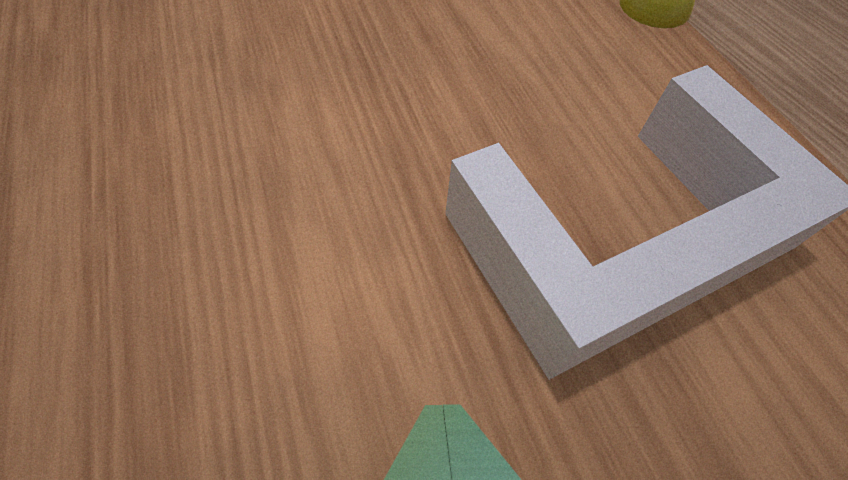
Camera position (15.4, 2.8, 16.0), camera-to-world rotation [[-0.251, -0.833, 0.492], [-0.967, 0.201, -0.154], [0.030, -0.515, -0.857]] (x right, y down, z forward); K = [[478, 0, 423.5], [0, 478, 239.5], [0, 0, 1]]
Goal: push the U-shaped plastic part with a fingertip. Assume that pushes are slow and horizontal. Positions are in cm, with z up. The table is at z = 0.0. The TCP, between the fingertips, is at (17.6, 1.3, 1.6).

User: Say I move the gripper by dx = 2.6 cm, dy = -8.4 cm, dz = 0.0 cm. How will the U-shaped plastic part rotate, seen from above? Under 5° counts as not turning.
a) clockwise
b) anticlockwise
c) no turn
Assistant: b

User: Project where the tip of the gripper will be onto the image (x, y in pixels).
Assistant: (660, 279)

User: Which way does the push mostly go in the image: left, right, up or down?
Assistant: right
